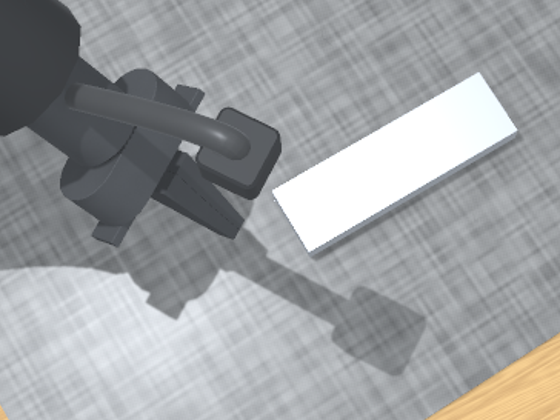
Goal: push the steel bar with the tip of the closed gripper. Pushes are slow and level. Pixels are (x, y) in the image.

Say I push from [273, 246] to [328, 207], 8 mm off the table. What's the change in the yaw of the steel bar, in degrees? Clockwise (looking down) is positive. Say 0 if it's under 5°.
0
